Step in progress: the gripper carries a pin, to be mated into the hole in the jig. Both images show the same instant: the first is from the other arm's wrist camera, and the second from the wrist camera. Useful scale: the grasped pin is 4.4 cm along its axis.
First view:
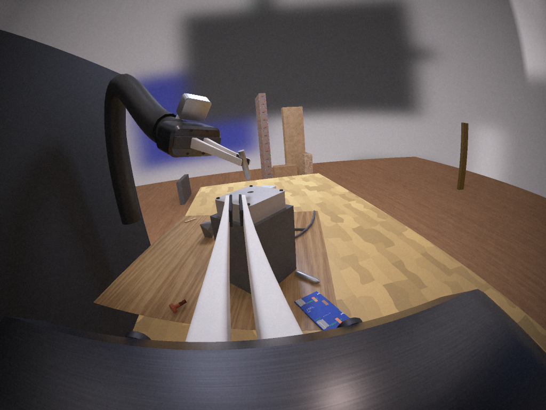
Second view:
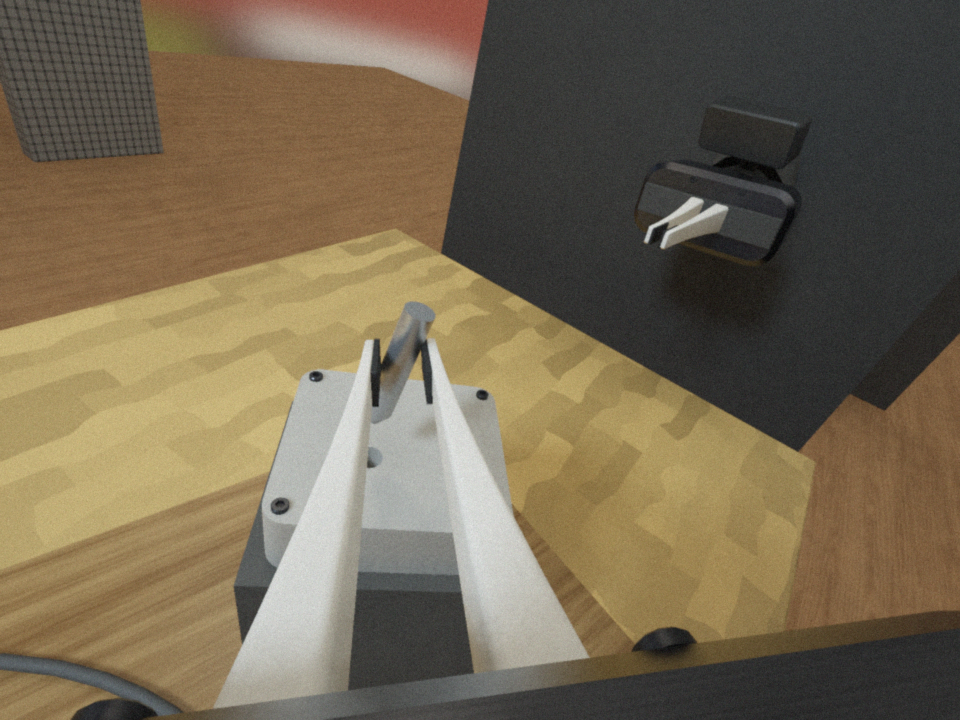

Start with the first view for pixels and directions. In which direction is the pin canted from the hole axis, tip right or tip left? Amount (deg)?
Right, 8 deg
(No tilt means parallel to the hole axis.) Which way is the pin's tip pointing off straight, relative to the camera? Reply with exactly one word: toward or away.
away
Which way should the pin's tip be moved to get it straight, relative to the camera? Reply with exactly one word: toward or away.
toward
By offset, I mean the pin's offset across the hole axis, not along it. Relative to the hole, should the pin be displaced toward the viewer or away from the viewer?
Toward the viewer
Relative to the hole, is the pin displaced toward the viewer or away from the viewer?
Away from the viewer
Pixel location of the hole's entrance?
[250, 192]
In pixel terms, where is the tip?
[248, 179]
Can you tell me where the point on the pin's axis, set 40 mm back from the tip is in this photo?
[241, 153]
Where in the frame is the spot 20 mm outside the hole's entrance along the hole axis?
[249, 178]
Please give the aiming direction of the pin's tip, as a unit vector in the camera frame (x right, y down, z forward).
[0.20, 0.86, 0.46]
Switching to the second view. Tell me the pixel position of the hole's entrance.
[368, 457]
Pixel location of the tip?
[373, 420]
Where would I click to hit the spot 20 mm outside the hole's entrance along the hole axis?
[374, 415]
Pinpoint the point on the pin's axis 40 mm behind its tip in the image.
[415, 322]
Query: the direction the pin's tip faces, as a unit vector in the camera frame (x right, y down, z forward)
[-0.40, 0.74, 0.53]
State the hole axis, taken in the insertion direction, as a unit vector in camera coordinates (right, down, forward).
[-0.22, 0.78, 0.58]
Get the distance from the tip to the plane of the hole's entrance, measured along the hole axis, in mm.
18.7 mm
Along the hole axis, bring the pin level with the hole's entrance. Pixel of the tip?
[368, 459]
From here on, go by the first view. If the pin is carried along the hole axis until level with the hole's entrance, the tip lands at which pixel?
[250, 192]
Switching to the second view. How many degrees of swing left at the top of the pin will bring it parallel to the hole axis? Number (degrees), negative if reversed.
11
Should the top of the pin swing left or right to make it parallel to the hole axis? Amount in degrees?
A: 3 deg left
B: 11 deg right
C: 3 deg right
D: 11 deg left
D
